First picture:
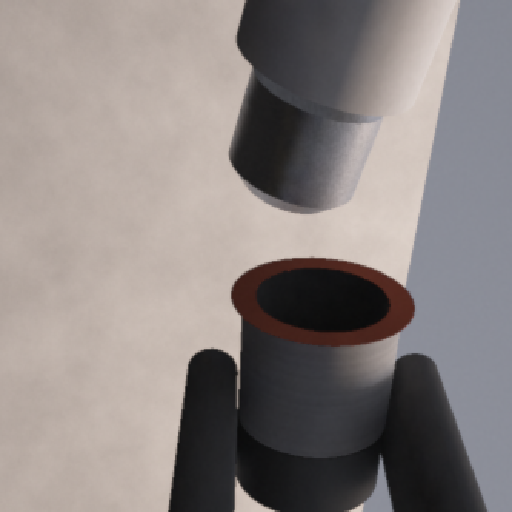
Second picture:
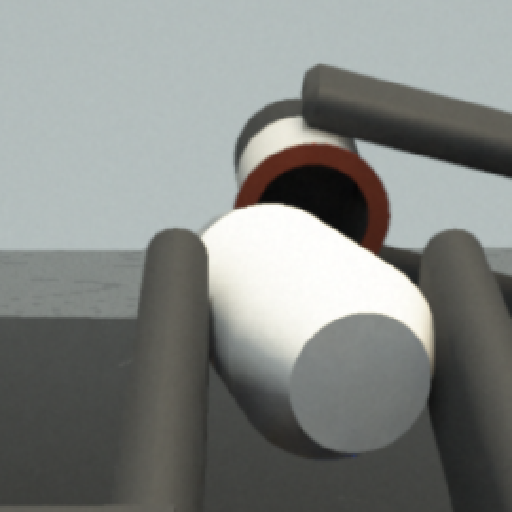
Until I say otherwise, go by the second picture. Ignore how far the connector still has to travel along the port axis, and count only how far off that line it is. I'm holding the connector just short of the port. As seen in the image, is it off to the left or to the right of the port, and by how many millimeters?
To the left, 9.8 mm
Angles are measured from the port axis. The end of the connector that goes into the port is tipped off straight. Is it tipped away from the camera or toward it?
away
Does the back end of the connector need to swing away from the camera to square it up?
Yes
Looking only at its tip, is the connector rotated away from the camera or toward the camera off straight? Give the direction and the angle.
Away from the camera, 9.5°
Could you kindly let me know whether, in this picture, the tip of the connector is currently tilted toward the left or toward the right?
The tip is tilted toward the left.
